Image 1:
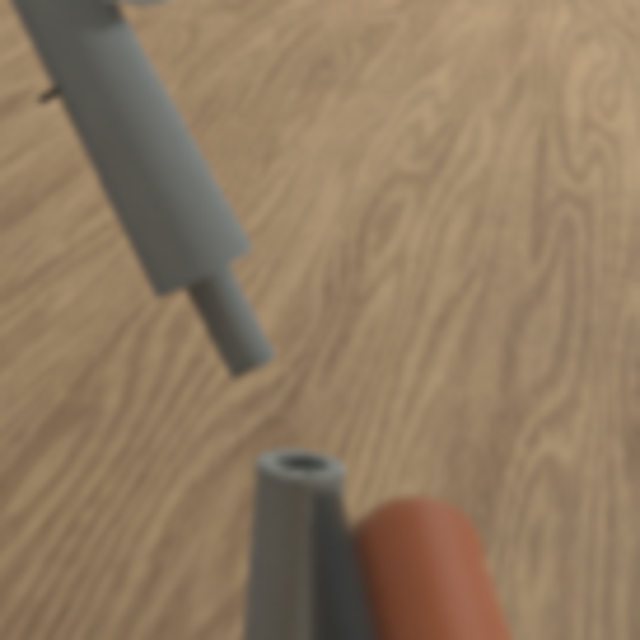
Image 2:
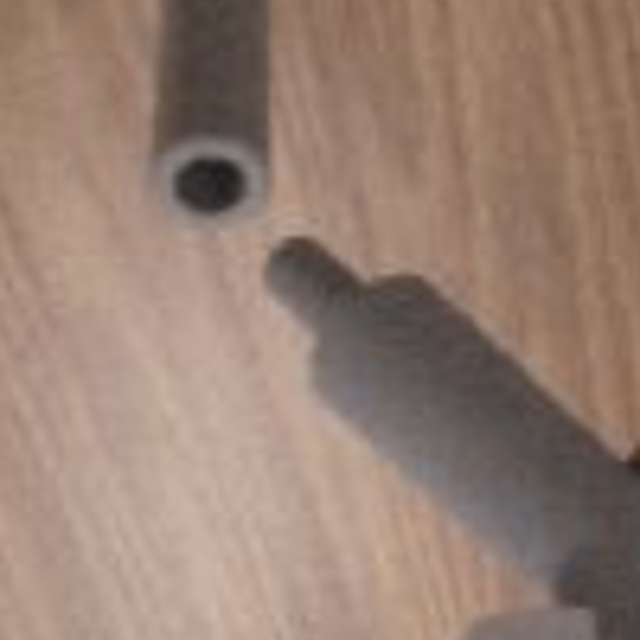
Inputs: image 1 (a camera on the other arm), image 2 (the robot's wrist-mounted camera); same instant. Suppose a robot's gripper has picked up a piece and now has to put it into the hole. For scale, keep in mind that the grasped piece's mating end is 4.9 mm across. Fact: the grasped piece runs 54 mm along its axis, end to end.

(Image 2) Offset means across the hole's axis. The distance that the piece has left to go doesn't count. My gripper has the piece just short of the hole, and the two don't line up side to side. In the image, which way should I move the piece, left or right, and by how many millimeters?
Left, 6 mm

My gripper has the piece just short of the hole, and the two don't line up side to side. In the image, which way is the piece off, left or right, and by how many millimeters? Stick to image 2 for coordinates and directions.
Right, 6 mm

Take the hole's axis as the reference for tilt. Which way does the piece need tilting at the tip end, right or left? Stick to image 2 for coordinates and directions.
Right

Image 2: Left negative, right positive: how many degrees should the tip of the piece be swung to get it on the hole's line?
32°

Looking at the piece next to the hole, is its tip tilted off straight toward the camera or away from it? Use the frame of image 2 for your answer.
Its tip is tilted off away from the camera.

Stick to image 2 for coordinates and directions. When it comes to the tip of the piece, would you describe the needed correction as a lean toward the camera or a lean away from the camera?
Toward

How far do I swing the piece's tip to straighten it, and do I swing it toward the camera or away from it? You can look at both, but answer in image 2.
6°, toward the camera
